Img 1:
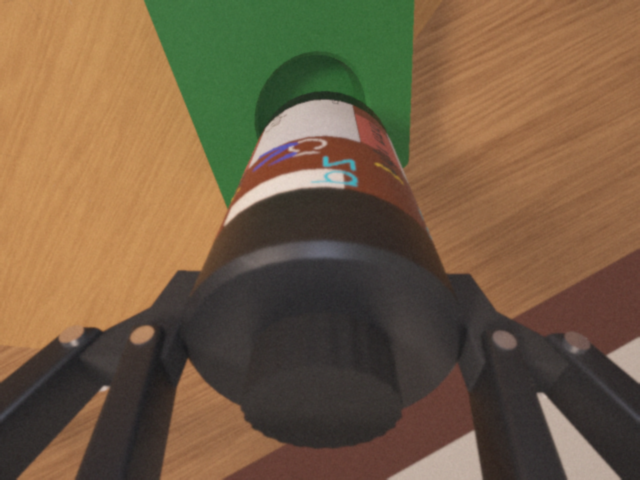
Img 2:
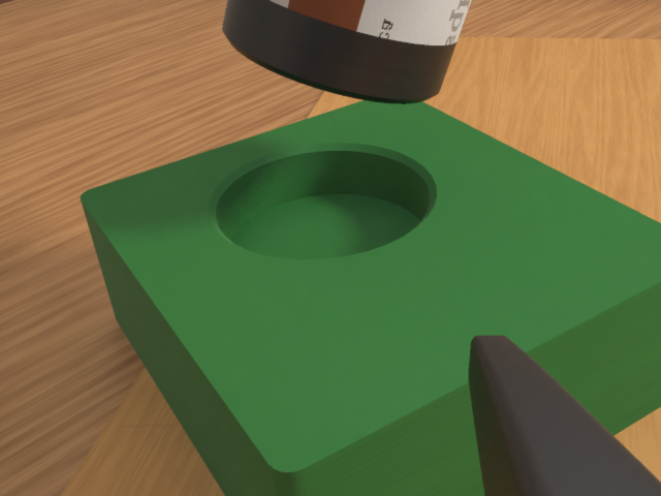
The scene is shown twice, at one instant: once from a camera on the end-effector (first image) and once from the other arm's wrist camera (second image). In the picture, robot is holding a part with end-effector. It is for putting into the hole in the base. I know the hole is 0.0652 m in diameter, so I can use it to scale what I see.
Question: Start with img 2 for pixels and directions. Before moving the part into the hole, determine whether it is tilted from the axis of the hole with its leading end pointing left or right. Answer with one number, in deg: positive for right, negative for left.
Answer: -20

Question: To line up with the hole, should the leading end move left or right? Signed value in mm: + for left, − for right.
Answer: 6.2

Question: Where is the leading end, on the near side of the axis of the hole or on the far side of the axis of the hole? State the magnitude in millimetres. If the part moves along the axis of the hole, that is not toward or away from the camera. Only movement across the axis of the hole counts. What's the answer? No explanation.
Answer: Far side, 8.3 mm

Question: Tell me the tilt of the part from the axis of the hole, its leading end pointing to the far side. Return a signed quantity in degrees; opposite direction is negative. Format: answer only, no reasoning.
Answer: -5

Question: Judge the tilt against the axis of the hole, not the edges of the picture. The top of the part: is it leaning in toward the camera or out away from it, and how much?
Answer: Out away from the camera, 5 degrees
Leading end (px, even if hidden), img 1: [324, 159]
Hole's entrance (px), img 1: [315, 119]
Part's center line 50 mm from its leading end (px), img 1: [323, 213]
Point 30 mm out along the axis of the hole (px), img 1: [335, 139]
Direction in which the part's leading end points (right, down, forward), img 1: [0.01, -0.59, 0.80]
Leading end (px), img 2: [331, 61]
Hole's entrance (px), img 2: [321, 194]
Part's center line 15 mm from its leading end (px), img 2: [345, 9]
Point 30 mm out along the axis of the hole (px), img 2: [312, 102]
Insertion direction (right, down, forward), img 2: [0.08, 0.83, 0.56]
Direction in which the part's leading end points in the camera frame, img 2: [-0.27, 0.85, 0.45]
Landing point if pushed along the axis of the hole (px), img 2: [340, 179]
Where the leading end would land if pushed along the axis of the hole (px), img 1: [300, 131]

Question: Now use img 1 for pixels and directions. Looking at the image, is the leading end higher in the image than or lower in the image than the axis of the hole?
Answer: Lower

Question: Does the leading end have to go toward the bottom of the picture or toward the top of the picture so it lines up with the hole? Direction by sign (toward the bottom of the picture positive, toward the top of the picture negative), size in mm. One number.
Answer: -5.7
